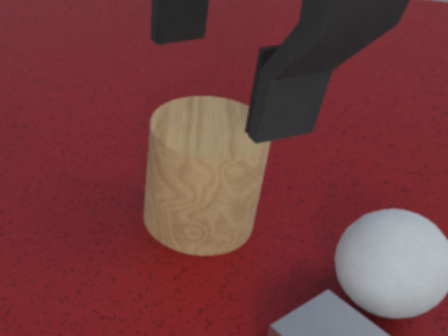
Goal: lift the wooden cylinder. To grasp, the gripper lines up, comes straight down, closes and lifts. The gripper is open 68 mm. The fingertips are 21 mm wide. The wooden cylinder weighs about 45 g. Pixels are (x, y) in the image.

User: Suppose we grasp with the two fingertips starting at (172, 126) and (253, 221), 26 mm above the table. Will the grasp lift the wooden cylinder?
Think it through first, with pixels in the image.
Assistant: Way in: clear.
The fingers overlap it by 20 mm from their tips.
Width at the pads: 45 mm
Once gripped, the pads press on it head-on.
Weight: about 45 g
Center of mass: (203, 174), 2 mm horizontally from the middle of where it's gripped
The pads can hold that.
Answer: Yes
